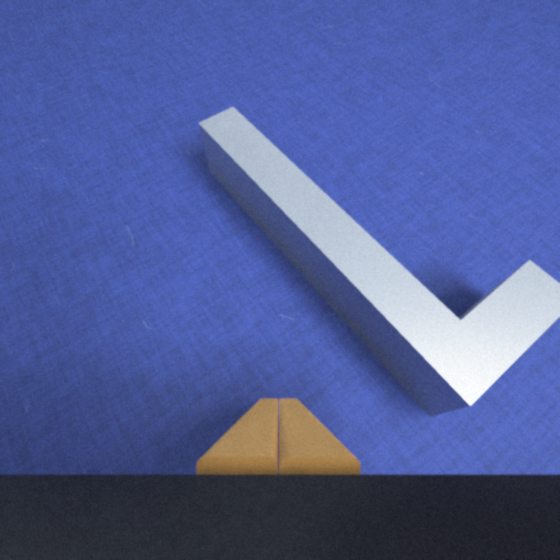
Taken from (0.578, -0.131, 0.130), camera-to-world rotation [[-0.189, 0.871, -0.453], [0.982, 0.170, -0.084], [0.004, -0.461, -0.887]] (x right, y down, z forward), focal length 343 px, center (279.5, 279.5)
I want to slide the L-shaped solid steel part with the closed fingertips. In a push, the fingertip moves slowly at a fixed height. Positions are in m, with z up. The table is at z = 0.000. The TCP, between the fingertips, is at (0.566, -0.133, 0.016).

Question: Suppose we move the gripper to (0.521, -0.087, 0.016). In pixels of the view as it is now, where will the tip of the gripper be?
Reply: (429, 308)

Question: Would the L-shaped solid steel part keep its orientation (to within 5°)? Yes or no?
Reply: No

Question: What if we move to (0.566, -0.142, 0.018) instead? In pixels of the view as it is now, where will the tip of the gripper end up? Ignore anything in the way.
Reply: (249, 404)
